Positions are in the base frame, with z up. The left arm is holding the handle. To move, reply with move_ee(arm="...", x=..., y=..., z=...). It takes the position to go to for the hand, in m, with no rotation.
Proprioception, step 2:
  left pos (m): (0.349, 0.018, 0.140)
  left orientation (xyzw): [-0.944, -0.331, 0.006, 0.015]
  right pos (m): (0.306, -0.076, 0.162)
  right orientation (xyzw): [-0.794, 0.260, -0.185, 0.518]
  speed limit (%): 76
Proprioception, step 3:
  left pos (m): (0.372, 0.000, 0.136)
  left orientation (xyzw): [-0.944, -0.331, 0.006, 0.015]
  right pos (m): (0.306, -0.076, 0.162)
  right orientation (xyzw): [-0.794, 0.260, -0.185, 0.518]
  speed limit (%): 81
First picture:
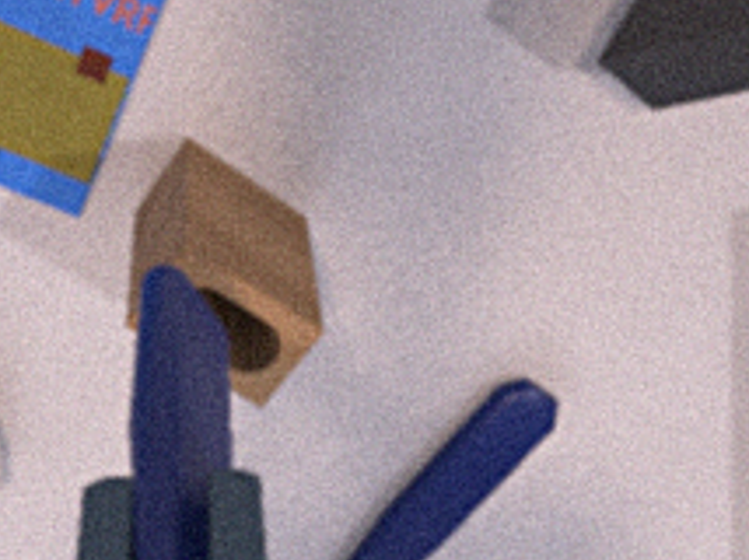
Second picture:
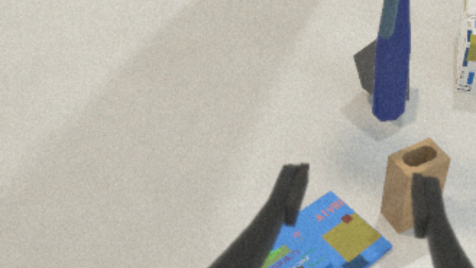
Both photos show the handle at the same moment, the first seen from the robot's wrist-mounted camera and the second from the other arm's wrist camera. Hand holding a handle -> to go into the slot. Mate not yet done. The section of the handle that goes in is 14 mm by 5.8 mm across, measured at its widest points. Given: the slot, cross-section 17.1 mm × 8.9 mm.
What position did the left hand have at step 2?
(0.349, 0.018, 0.140)

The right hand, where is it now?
(0.306, -0.076, 0.162)

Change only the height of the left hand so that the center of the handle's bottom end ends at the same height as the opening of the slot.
move_ee(arm="left", x=0.372, y=0.000, z=0.116)

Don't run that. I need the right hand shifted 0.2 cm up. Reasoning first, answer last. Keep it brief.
Now at (0.306, -0.076, 0.162)
Move by (0.000, 0.000, 0.002)
x: 0.306 + 0.000 = 0.306
y: -0.076 + 0.000 = -0.076
z: 0.162 + 0.002 = 0.164
=> move_ee(arm="right", x=0.306, y=-0.076, z=0.164)
